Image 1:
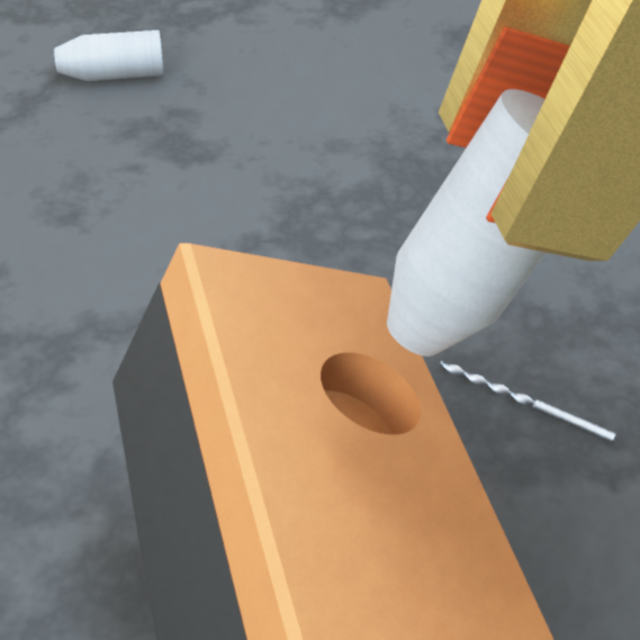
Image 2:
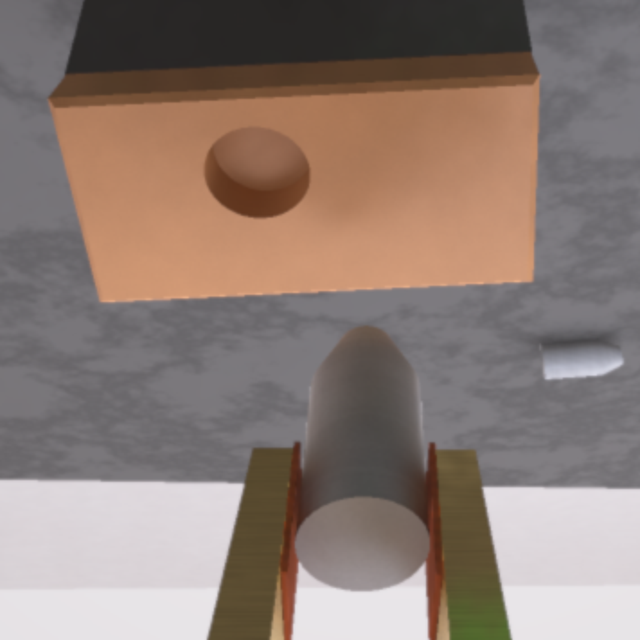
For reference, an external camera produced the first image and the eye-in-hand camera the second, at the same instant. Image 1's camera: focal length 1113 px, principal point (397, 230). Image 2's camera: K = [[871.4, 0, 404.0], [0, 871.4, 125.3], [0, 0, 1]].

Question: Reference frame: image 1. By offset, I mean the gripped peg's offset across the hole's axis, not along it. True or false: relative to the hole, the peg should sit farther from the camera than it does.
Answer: True
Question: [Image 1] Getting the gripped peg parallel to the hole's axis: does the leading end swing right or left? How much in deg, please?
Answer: 2.0° right
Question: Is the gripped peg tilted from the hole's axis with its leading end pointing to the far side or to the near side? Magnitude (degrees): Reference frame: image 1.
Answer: 1.3° to the near side
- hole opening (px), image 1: (371, 392)
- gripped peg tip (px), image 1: (413, 334)
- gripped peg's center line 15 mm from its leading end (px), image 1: (459, 268)
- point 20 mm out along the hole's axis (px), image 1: (416, 321)
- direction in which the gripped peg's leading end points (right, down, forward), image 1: [-0.48, 0.75, 0.45]
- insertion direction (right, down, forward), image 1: [-0.45, 0.76, 0.47]
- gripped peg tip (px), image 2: (366, 347)
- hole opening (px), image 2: (257, 173)
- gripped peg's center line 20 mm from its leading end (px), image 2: (364, 425)
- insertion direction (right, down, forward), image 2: [-0.02, -0.46, 0.89]
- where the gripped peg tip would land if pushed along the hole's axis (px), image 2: (368, 238)
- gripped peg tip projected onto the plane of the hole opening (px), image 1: (324, 474)
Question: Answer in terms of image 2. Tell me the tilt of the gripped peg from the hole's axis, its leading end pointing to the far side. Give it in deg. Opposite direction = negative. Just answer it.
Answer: 2.4
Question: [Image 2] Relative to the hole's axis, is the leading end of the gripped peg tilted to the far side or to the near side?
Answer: far side
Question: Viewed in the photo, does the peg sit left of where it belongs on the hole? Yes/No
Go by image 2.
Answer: No
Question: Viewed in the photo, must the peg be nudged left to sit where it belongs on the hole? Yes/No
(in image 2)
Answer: Yes
